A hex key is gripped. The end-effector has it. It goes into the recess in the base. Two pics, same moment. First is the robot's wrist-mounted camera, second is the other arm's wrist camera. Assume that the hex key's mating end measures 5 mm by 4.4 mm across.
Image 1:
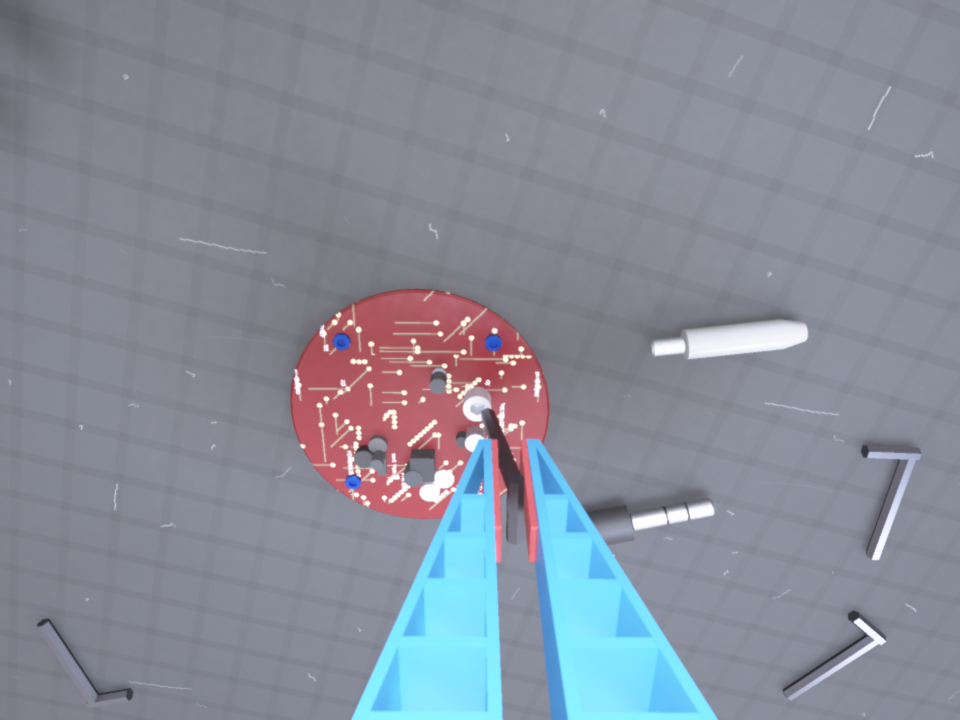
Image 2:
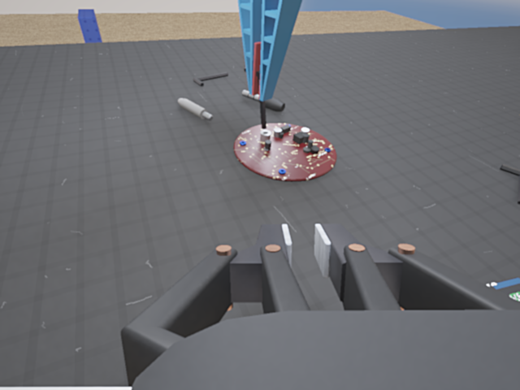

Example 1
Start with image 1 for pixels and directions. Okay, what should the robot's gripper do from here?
Tilt the hex key's tail end 9° left and 3° away from the camera, pivoting on its tip. Move the hex key 0.003 m left and 0.001 m toward the camera. Then guide it straight in.
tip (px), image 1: x=487, y=414
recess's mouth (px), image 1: x=477, y=408
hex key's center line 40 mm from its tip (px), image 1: x=511, y=476
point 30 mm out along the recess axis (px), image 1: x=477, y=458
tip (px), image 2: x=264, y=128
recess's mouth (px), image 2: x=265, y=132
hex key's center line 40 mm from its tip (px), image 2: x=260, y=81
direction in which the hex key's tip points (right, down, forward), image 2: [0.08, 0.79, 0.60]
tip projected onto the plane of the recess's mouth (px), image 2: x=263, y=130
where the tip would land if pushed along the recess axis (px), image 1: x=487, y=410

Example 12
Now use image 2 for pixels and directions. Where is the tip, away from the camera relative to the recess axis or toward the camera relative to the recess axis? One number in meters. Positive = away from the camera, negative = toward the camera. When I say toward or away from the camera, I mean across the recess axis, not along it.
0.003

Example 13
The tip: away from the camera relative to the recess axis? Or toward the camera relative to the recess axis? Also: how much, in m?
away, 0.003 m
